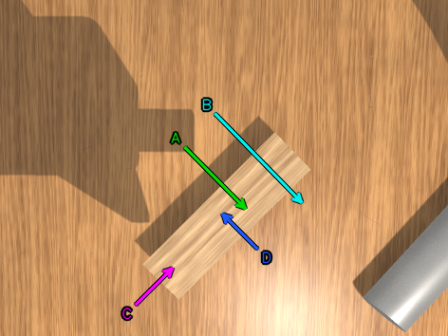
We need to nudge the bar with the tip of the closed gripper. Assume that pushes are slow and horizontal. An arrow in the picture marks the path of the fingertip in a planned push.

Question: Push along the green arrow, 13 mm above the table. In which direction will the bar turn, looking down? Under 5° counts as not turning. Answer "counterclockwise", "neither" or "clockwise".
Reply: clockwise
